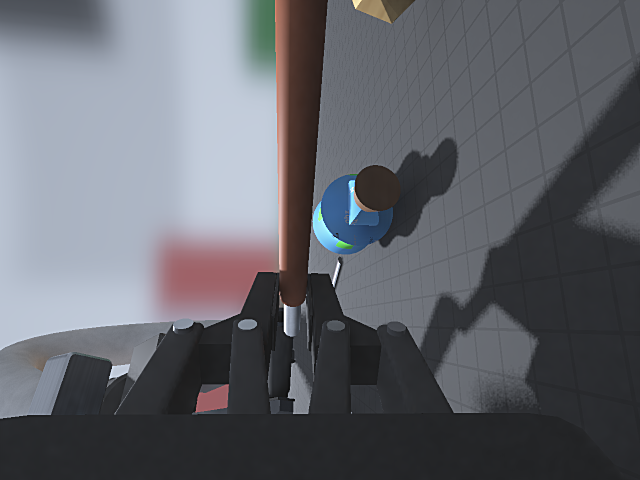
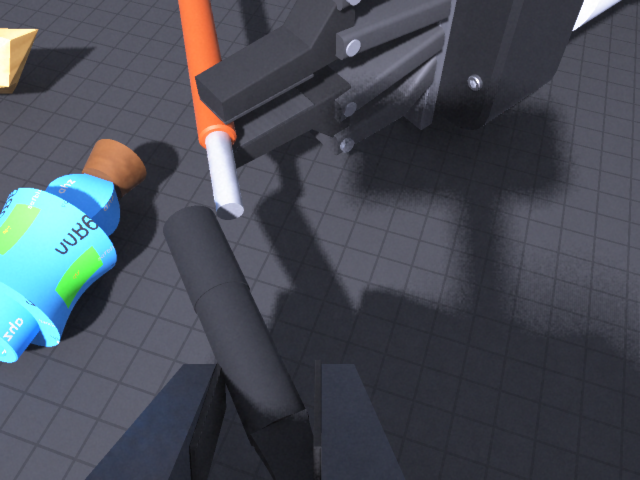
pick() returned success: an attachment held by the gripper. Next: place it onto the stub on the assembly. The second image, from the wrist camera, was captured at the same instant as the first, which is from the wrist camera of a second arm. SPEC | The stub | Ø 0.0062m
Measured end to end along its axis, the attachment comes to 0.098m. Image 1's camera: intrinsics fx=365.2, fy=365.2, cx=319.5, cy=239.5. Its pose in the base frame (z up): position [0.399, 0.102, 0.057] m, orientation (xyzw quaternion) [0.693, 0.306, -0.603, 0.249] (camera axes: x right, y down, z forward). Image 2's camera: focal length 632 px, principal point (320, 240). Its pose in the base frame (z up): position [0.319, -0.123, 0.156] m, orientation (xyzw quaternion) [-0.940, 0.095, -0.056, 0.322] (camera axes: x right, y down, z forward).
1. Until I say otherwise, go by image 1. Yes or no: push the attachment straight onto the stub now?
No. Tilt the attachment's rear end 13.1 deg further from the camera, pivoting on its leading end. Move the attachment 4.7 mm to the right and 9.1 mm nearer to the camera. Then push it straight on.
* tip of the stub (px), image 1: (292, 329)
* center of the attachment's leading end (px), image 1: (280, 316)
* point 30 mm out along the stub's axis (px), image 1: (291, 362)
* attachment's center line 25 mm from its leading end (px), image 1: (279, 355)
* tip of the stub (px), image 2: (230, 211)
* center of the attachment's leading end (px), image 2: (189, 223)
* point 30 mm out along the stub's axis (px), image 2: (250, 328)
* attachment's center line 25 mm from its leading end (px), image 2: (230, 316)
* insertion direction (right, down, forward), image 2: [-0.21, -0.81, 0.55]
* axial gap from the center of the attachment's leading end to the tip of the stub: 5.1 mm
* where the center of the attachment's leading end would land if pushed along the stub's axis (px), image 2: (186, 205)
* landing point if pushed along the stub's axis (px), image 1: (280, 310)

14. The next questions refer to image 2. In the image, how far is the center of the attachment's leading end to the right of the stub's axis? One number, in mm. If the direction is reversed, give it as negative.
-9.3

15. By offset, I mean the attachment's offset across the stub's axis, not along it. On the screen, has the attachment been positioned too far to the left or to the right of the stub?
It has been positioned too far to the left.

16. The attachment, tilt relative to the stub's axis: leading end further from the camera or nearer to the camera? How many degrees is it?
1.6 deg further
